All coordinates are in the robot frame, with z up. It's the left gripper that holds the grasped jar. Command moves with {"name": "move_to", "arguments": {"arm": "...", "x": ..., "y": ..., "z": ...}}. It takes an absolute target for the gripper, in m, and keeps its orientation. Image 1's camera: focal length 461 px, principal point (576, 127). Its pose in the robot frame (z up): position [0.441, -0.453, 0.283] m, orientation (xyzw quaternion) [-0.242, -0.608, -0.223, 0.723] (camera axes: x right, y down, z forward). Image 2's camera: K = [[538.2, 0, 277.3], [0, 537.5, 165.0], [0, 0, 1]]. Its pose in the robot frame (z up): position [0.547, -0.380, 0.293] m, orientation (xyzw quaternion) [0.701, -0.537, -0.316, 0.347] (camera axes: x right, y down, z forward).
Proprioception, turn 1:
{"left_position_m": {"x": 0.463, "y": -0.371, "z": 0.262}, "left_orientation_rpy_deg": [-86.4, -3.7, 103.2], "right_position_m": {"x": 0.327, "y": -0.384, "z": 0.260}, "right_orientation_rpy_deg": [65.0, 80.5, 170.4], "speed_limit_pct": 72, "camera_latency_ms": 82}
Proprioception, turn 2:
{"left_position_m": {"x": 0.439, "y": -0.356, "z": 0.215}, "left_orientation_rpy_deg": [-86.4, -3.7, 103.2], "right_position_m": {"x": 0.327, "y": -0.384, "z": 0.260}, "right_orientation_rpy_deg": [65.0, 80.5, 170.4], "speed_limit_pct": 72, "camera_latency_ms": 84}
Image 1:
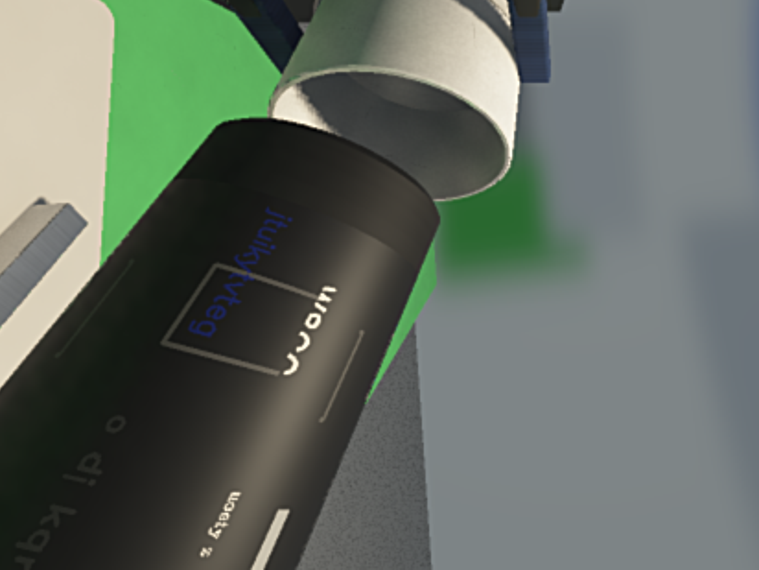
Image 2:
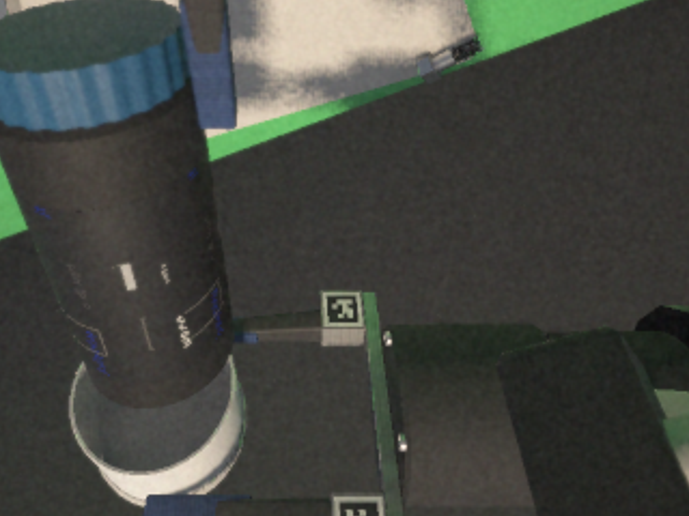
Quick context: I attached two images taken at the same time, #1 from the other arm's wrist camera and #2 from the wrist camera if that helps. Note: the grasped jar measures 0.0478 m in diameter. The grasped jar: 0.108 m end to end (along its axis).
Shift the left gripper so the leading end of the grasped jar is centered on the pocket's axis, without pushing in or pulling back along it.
{"name": "move_to", "arguments": {"arm": "left", "x": 0.440, "y": -0.353, "z": 0.224}}

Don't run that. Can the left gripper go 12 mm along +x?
{"name": "move_to", "arguments": {"arm": "left", "x": 0.451, "y": -0.356, "z": 0.215}}
